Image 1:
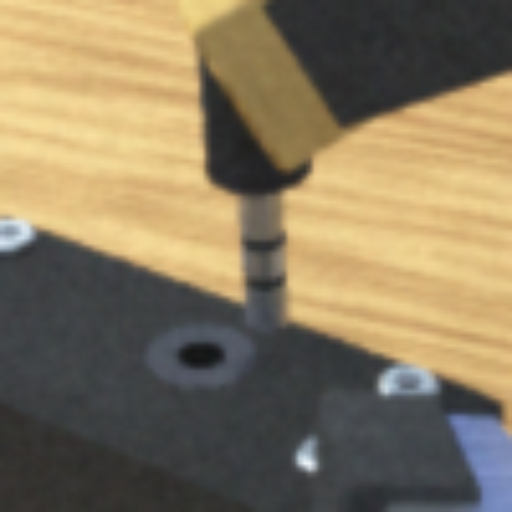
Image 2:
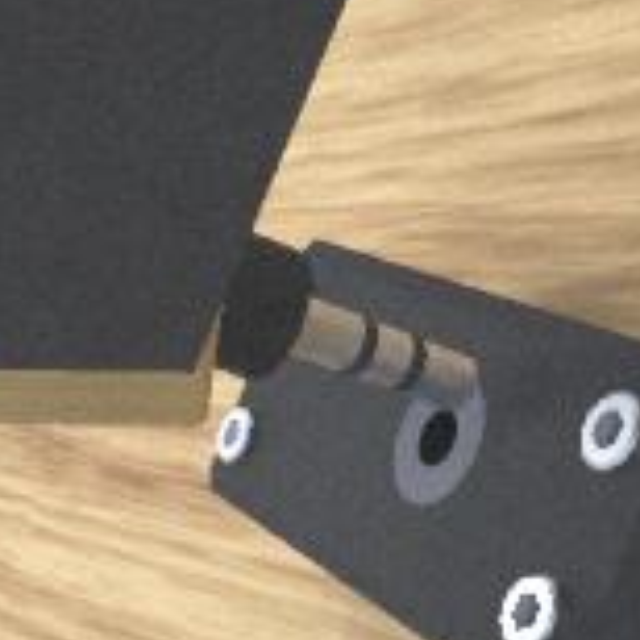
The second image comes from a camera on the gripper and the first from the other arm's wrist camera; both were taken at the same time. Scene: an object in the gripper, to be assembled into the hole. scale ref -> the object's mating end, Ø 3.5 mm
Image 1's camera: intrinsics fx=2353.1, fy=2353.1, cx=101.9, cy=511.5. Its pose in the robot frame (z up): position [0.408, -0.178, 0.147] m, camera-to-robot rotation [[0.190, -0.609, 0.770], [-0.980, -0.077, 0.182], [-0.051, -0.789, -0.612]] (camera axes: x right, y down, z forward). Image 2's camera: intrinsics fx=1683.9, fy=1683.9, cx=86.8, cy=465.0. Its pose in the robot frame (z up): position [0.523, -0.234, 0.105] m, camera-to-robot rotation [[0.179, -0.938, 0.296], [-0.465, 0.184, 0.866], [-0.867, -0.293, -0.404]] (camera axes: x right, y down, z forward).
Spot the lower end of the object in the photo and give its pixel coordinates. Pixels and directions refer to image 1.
[267, 324]
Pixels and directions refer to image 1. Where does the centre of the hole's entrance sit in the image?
[201, 355]
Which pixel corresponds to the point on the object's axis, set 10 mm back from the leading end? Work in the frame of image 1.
[261, 214]
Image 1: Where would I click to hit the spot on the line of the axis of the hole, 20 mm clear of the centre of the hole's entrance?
[194, 133]
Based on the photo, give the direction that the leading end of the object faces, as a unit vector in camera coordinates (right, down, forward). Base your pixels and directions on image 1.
[0.09, 0.79, 0.61]
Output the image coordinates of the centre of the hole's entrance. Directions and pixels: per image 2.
[438, 438]
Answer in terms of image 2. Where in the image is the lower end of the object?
[464, 386]
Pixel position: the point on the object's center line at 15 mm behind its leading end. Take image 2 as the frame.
[258, 309]
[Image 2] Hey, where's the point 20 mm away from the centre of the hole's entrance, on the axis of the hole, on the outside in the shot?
[175, 337]
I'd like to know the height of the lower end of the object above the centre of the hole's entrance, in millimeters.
2.4 mm
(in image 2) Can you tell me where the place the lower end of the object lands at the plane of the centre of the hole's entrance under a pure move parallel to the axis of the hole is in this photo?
[494, 398]
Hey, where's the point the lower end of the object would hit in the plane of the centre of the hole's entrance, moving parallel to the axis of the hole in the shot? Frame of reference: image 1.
[267, 349]
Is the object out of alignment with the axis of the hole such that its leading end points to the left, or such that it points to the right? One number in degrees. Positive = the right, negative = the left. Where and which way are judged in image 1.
2
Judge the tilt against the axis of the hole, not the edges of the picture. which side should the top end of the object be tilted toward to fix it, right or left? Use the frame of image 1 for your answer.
right
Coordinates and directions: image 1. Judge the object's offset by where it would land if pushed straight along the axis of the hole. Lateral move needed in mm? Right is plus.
-5.3 mm
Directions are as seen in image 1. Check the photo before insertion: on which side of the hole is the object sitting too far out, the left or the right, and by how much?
The right, 5.3 mm
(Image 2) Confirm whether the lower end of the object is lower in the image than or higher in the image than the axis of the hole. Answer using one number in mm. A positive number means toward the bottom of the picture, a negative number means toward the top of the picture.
-3.6
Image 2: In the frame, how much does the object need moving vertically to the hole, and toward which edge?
3.6 mm, toward the bottom edge
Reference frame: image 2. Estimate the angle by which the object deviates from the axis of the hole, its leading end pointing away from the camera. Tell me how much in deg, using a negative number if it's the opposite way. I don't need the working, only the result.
-2
